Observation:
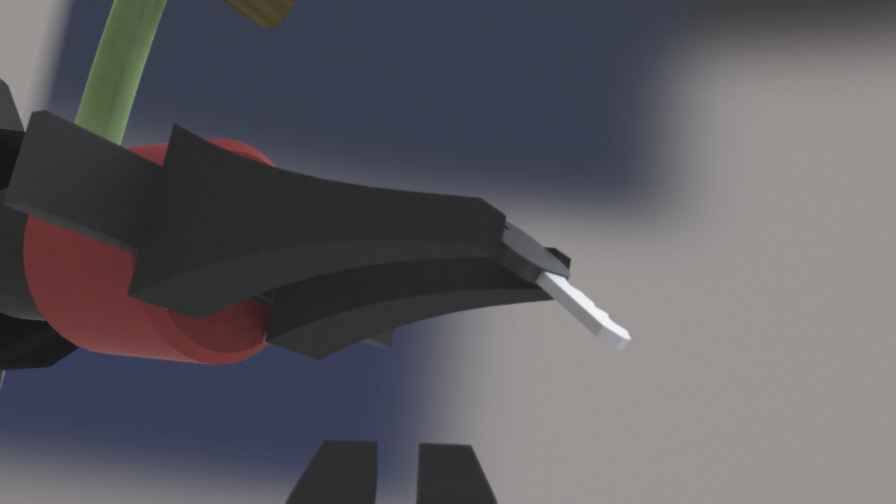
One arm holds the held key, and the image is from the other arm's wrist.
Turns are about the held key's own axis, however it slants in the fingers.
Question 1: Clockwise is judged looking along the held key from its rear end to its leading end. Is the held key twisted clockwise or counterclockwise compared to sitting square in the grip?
Clockwise
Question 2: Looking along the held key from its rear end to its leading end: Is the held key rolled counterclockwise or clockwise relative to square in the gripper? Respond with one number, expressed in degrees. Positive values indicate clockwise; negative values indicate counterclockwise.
+7
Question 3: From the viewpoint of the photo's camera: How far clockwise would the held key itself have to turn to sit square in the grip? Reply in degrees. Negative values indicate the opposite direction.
+7
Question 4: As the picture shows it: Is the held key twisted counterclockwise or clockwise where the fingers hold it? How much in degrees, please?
Counterclockwise, 7°
